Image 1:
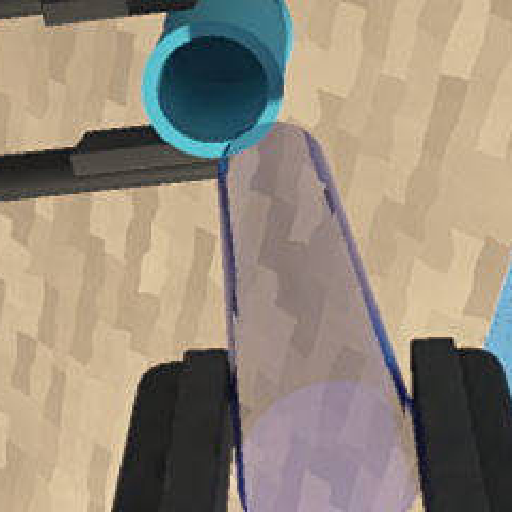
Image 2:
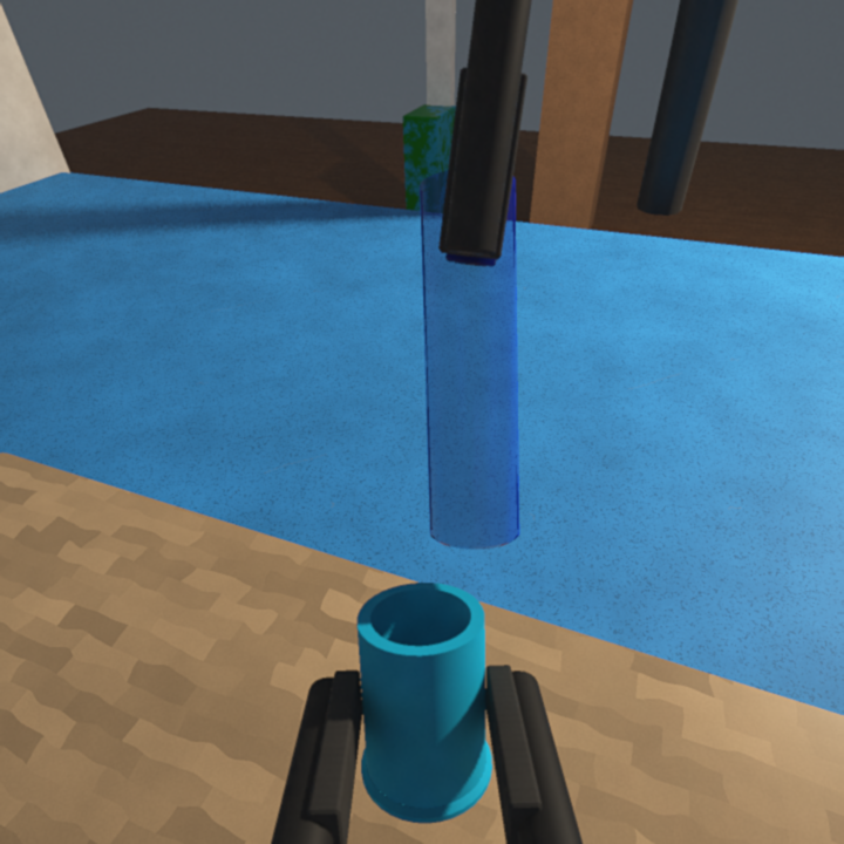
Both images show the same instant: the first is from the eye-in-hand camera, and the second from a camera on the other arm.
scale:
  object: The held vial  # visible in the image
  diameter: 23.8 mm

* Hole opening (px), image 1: (212, 89)
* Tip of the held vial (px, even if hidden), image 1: (272, 173)
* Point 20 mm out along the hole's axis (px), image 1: (203, 122)
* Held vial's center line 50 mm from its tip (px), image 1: (297, 297)
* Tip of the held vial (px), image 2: (474, 535)
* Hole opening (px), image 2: (420, 614)
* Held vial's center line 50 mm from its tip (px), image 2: (470, 347)
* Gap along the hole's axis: 15.4 mm
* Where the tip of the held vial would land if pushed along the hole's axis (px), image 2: (475, 588)
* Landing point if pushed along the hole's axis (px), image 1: (274, 144)
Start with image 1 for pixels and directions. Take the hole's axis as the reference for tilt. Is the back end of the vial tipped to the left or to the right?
right
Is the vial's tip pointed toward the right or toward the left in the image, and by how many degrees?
Toward the left, 7°
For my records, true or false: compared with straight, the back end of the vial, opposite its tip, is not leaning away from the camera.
True
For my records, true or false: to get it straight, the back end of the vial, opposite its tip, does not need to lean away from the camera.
False
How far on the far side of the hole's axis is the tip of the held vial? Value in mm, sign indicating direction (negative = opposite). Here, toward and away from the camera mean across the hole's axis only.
10.4
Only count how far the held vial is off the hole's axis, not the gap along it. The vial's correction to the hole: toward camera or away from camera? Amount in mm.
Toward camera, 10.4 mm.
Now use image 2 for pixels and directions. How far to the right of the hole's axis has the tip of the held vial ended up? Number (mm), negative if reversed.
14.5
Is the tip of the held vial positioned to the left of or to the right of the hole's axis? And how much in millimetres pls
Right, 14.5 mm
